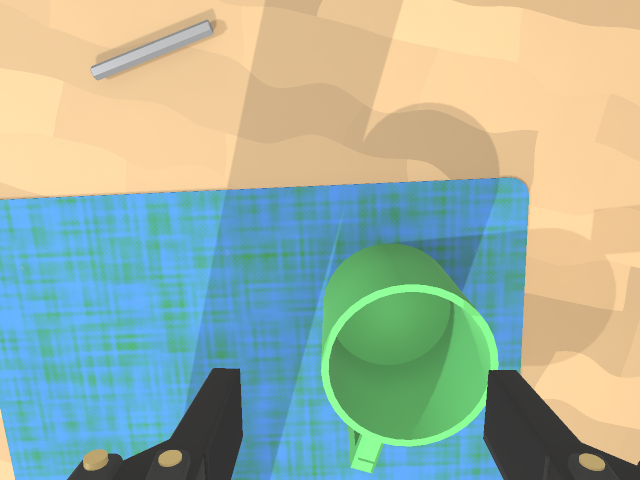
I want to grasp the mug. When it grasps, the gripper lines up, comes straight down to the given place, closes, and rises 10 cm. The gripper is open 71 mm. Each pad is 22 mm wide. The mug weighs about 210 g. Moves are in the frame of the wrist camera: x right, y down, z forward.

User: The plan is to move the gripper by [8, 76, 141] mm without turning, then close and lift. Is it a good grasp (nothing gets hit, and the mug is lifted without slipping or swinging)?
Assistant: No.

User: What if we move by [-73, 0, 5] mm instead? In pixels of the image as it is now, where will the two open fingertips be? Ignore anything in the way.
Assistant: [3, 397] and [237, 399]

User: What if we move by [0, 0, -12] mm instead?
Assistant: [234, 418] and [501, 420]

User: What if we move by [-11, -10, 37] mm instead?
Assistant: [228, 342] and [421, 343]

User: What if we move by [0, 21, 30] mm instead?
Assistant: [255, 433] and [456, 435]

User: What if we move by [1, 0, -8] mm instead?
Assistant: [241, 413] and [500, 415]

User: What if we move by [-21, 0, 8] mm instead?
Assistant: [176, 394] and [407, 396]

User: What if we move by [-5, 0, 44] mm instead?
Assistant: [247, 364] and [432, 365]
